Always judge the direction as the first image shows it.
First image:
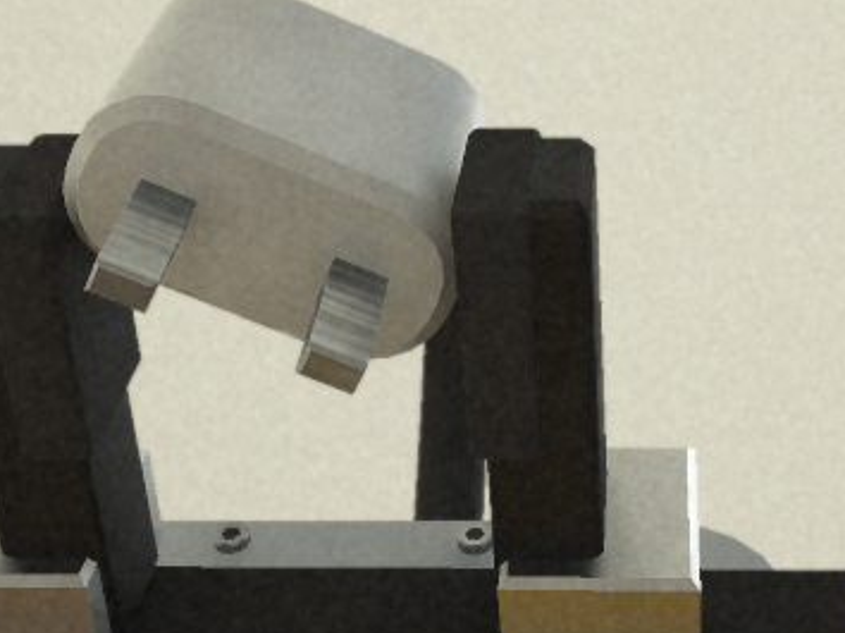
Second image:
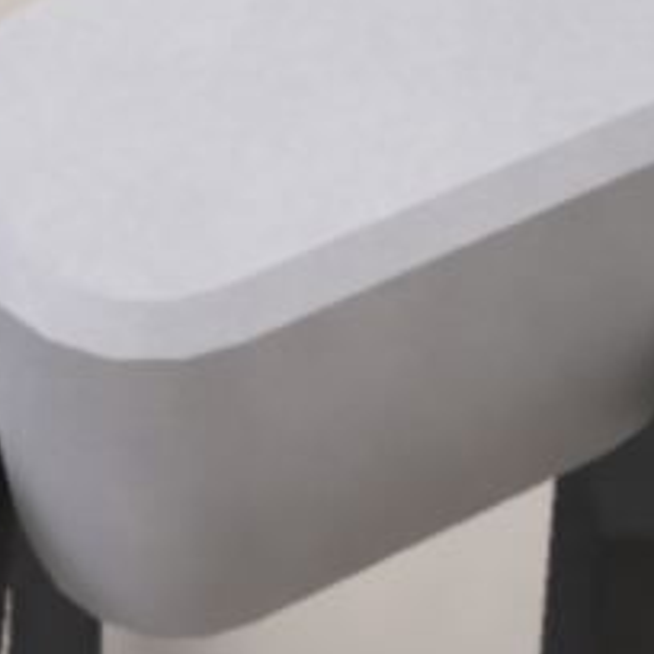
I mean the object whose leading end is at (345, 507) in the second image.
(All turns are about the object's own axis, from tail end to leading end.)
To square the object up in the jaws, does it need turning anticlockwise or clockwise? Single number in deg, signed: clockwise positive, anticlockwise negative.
-27

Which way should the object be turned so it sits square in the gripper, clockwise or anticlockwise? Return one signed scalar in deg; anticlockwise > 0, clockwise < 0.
27
